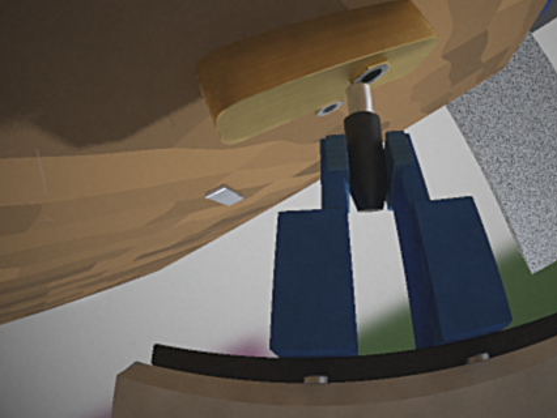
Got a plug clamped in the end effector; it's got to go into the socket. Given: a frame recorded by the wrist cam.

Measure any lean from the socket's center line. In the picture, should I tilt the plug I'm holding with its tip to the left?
Yes
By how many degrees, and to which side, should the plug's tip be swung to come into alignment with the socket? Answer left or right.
21 degrees, left
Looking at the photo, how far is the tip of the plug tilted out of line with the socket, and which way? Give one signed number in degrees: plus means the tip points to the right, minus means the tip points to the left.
21°
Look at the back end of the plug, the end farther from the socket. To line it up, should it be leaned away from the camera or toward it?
Away
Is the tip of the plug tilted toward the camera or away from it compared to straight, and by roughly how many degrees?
Away from the camera, 15°
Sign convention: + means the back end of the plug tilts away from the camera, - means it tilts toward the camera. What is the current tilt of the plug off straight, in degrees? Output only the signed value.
-15
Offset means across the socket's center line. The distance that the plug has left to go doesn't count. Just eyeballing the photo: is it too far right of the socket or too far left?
It's too far left.
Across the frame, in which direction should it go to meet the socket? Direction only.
right
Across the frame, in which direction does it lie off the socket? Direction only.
left
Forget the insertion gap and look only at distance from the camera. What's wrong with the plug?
Too close to the camera.
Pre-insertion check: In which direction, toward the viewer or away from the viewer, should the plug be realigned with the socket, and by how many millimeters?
Away from the viewer, 2.8 mm
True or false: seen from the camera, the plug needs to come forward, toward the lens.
False
